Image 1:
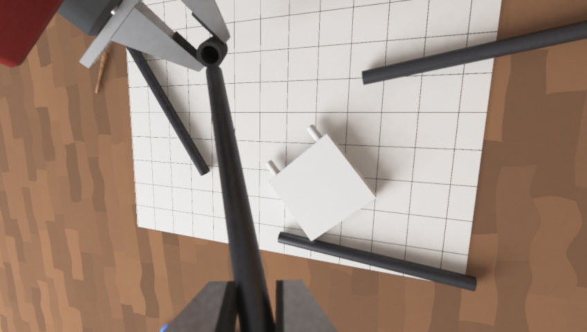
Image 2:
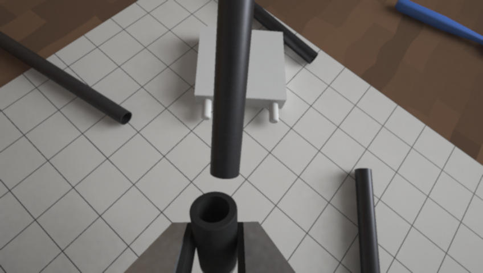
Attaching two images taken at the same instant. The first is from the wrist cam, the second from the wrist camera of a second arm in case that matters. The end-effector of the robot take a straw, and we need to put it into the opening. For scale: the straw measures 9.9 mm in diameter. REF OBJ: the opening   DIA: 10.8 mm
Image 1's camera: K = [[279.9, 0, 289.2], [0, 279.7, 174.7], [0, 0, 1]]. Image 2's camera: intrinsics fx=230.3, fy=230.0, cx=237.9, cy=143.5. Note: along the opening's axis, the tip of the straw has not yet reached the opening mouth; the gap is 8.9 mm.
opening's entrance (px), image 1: (209, 55)
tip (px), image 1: (214, 72)
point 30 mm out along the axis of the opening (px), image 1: (201, 64)
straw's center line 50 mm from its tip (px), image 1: (222, 124)
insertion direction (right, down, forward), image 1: [-0.10, -0.52, 0.85]
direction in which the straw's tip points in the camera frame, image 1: [-0.26, -0.74, 0.62]
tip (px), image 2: (224, 172)
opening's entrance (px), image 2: (213, 208)
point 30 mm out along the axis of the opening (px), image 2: (205, 133)
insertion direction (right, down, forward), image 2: [0.00, 0.80, 0.60]
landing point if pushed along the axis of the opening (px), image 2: (225, 190)
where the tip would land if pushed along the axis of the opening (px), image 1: (215, 69)
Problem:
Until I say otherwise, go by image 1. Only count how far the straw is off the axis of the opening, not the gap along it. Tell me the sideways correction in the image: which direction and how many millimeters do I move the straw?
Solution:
Left, 2.4 mm
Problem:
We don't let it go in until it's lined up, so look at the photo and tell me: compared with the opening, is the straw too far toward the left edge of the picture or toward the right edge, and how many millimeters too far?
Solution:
Toward the right edge, 2.4 mm
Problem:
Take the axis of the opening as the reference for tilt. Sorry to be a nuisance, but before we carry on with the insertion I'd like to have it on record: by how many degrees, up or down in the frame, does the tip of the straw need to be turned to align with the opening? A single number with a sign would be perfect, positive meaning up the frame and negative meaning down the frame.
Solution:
-18°
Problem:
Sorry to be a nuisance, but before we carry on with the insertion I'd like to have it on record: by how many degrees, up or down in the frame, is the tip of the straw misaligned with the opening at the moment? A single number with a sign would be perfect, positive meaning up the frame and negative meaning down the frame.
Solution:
+18°
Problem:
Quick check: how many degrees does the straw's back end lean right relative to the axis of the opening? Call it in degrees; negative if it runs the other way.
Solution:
10
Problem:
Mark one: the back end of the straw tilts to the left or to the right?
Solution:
right
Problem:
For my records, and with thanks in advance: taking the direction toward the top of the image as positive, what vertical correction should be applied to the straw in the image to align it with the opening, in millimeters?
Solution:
+8.2 mm
